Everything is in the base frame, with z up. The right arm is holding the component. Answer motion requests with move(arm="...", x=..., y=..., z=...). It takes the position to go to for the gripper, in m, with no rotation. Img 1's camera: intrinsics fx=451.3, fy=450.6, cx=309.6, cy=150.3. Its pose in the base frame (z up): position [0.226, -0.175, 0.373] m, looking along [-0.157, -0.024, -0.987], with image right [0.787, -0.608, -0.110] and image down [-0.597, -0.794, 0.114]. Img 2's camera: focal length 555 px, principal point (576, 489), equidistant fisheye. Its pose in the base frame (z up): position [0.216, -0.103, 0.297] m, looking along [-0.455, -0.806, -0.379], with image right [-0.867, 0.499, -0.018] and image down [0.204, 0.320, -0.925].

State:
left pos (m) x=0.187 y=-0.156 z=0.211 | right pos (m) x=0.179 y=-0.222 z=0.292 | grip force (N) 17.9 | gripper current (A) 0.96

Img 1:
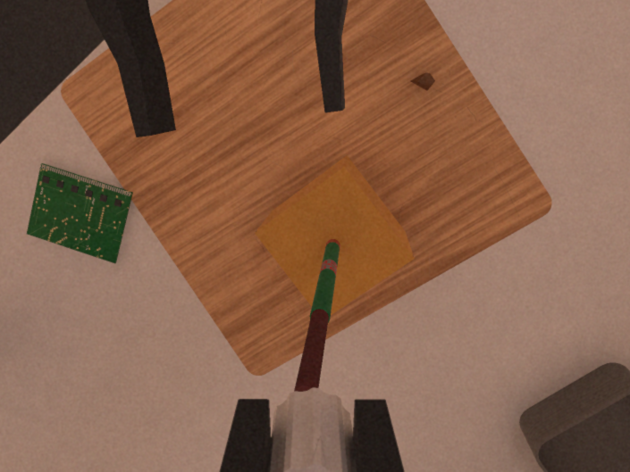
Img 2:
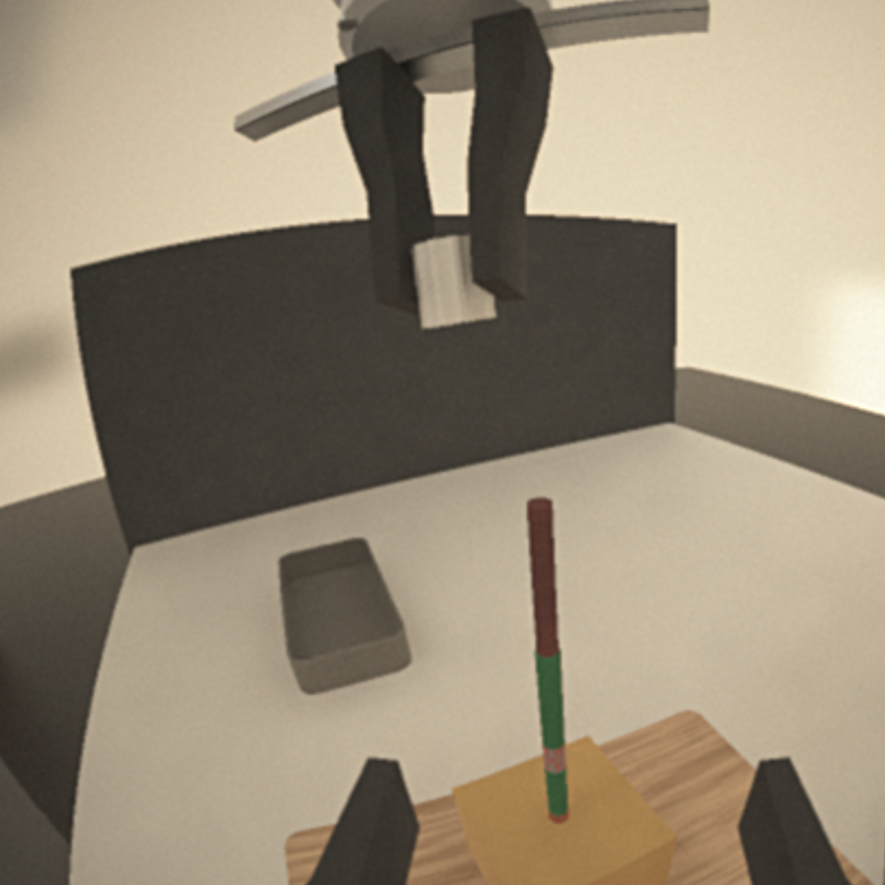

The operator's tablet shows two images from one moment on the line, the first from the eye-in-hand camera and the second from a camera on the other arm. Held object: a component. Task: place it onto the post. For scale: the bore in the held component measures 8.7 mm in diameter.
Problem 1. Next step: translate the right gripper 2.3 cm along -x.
move(arm="right", x=0.156, y=-0.222, z=0.292)
